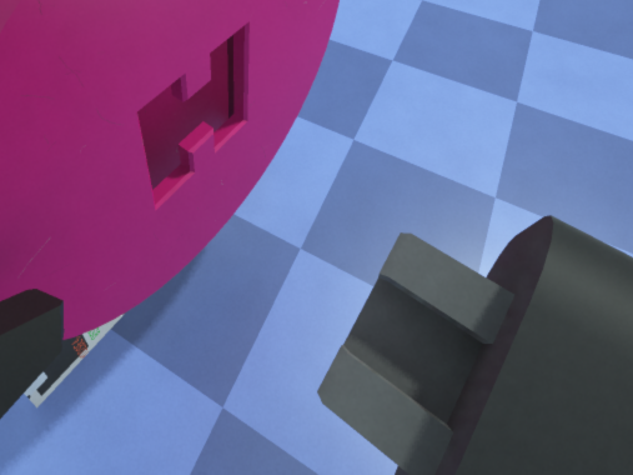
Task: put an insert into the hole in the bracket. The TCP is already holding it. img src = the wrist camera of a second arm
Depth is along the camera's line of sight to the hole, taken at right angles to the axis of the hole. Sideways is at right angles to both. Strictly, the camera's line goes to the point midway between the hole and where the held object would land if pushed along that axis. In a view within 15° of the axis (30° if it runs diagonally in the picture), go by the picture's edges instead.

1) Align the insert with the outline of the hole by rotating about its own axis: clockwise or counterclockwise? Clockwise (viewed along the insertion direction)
clockwise
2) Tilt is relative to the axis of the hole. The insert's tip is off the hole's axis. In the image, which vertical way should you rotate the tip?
Up
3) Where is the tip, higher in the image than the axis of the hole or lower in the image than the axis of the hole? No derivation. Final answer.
lower
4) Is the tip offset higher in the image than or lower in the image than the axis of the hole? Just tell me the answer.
lower
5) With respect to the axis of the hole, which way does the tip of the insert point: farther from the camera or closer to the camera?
closer
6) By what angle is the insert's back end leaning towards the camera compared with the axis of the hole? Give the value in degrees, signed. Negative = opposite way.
-2
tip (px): (361, 311)
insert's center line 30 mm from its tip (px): (539, 436)
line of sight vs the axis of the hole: 63 degrees
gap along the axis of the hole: 47.8 mm
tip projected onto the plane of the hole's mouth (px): (173, 169)
